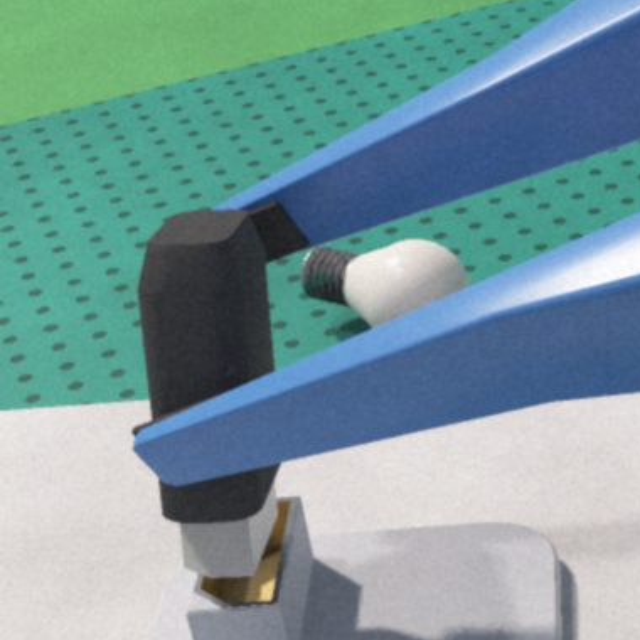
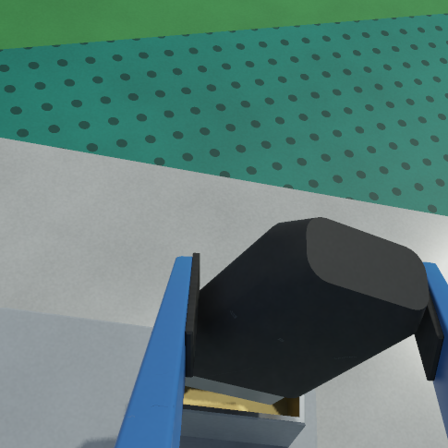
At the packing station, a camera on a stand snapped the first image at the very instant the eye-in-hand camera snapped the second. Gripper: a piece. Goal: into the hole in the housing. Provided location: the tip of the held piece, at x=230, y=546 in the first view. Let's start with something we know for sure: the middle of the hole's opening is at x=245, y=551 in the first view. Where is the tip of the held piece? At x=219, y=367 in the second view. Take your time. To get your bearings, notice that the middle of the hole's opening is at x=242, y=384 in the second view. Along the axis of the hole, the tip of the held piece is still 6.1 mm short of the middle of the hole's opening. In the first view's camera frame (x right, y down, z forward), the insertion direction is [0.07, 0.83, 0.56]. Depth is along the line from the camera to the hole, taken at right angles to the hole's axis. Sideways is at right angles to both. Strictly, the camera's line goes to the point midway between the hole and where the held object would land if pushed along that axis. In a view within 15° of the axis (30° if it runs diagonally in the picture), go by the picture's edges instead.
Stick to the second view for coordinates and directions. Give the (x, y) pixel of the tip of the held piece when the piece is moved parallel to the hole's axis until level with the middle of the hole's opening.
x=213, y=379
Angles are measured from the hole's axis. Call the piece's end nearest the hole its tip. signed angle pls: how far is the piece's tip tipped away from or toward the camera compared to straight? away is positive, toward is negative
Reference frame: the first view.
-15°
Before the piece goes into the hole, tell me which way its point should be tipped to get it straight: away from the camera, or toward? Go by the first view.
Away
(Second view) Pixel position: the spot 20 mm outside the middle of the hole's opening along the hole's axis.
x=266, y=340
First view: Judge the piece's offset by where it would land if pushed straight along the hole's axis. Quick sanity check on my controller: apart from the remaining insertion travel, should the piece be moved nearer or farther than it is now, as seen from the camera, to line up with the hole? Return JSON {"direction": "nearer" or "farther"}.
{"direction": "farther"}
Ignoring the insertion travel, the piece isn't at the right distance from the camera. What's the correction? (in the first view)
Move it farther from the camera.
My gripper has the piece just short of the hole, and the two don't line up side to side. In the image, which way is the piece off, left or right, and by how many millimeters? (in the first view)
Left, 1.9 mm
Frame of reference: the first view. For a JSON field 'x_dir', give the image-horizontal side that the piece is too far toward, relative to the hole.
left
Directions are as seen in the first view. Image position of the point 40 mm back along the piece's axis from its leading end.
x=205, y=289
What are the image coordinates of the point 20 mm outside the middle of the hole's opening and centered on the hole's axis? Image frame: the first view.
x=220, y=447
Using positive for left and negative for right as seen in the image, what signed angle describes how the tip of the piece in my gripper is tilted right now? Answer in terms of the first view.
7°
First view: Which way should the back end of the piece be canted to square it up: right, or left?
It should be canted left.
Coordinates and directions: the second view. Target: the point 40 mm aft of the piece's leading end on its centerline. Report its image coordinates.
x=335, y=287
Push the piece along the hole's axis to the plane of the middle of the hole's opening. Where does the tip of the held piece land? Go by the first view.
x=238, y=577
